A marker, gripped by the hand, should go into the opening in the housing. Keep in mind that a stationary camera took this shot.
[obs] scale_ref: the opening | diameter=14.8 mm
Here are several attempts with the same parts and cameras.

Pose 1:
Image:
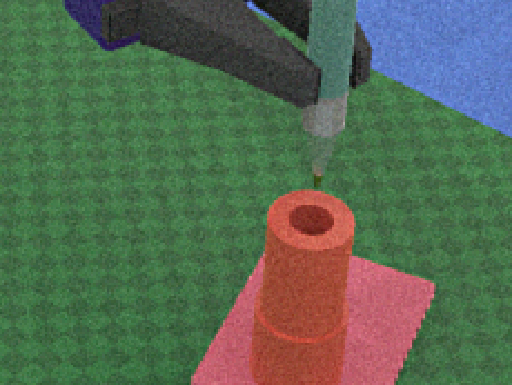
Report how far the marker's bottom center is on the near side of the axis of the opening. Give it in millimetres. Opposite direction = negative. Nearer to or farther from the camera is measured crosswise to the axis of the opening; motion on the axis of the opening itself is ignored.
0.2
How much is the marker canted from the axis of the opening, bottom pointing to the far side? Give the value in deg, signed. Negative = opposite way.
0.3
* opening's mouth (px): (311, 219)
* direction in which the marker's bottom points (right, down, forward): [-0.02, 0.84, 0.55]

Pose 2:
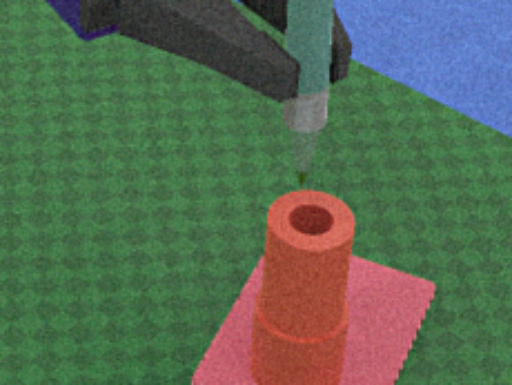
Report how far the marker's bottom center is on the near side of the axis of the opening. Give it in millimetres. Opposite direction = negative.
3.3
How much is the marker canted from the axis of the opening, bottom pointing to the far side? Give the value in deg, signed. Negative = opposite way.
-0.2
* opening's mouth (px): (311, 219)
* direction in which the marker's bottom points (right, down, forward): [0.01, 0.84, 0.54]

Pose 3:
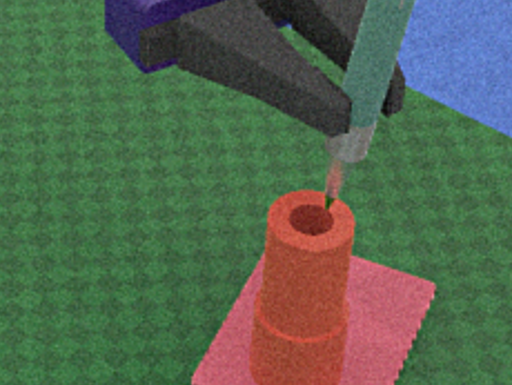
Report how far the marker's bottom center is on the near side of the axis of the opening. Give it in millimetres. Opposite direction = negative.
-3.8
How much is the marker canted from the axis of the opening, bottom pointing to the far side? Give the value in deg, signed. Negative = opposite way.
0.5
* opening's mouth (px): (311, 219)
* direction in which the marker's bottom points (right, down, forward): [-0.16, 0.81, 0.56]

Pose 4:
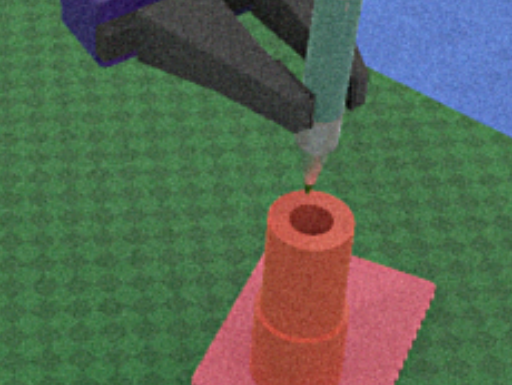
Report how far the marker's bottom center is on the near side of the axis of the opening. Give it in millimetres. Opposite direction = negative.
3.1
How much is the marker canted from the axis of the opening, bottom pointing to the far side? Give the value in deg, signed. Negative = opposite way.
8.7
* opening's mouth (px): (311, 219)
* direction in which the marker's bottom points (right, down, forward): [-0.04, 0.74, 0.67]

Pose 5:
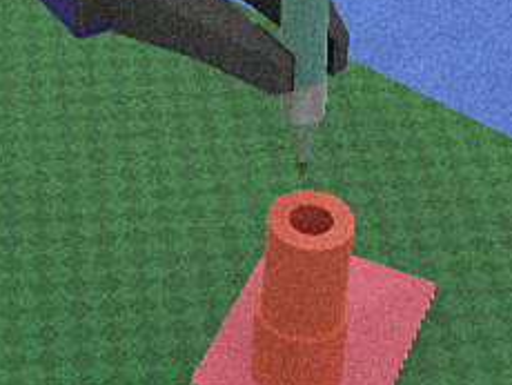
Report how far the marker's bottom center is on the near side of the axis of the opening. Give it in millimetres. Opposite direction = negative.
6.9
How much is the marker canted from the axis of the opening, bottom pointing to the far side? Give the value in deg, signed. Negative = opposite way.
2.7
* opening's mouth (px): (311, 219)
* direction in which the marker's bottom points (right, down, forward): [0.04, 0.82, 0.58]

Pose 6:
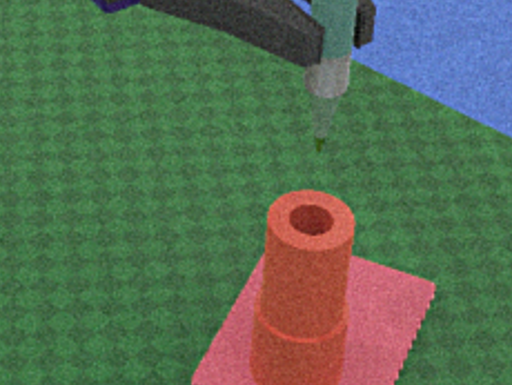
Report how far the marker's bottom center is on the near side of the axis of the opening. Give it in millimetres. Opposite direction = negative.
0.0
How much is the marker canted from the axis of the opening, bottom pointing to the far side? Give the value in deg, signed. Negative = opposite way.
0.0
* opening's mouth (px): (311, 219)
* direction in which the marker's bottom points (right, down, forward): [-0.02, 0.84, 0.54]

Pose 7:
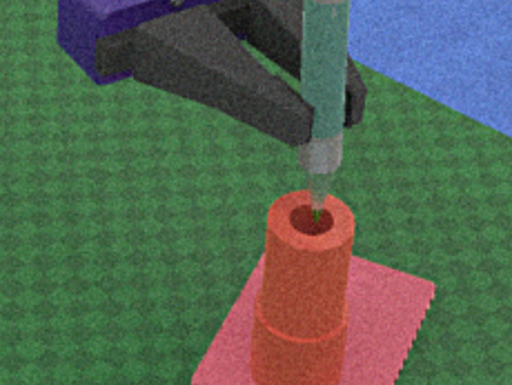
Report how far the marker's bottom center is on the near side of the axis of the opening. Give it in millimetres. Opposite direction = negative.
4.7
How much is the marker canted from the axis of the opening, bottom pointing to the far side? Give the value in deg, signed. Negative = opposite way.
2.8
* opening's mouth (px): (311, 219)
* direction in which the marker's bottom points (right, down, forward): [0.03, 0.82, 0.58]
